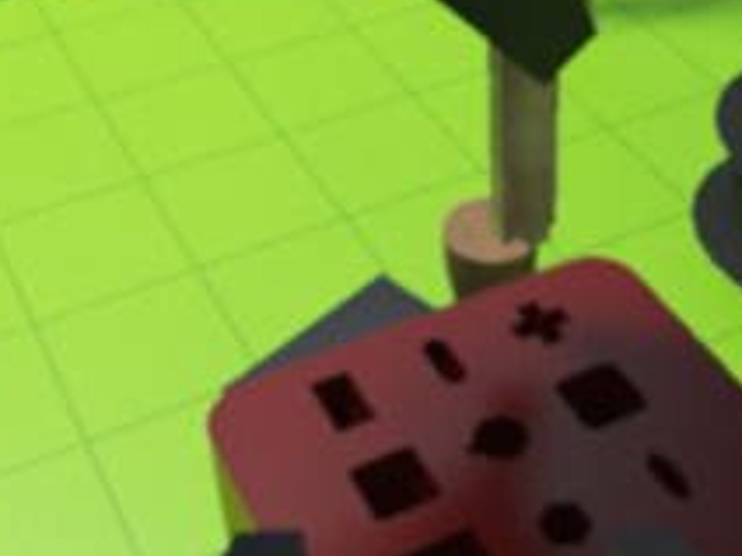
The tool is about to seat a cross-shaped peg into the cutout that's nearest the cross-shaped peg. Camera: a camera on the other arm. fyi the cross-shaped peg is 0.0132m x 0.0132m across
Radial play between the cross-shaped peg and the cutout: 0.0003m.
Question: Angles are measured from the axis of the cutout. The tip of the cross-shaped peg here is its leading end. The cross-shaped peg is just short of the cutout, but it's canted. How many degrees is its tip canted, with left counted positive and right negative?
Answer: -2.6°
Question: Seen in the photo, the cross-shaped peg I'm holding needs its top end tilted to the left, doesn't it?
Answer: No
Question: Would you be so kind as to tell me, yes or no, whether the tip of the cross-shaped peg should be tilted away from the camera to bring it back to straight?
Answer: Yes
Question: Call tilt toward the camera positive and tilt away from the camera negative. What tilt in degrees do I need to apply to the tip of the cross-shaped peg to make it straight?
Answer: -4.2°
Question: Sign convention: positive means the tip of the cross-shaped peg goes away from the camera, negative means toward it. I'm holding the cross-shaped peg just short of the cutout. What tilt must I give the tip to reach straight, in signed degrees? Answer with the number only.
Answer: 4.2
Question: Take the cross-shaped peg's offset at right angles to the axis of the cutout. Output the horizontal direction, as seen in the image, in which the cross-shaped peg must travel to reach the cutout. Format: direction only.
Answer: right
